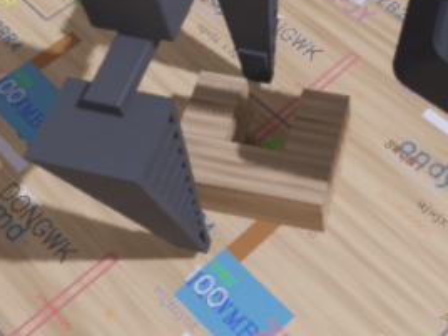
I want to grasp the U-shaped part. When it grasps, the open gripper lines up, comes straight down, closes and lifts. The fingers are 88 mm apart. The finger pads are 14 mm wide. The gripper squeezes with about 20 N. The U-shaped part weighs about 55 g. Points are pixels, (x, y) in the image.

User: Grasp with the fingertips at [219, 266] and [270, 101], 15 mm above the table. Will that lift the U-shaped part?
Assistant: Yes.
